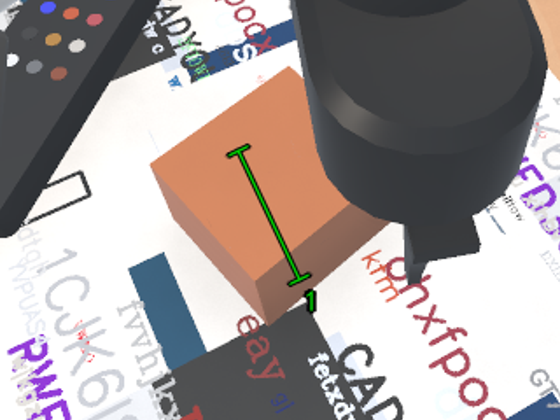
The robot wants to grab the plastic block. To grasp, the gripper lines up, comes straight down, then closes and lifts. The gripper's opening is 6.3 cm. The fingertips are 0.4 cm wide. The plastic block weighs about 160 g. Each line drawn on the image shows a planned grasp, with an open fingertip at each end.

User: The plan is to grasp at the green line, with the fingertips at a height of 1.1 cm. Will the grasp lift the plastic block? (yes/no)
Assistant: no
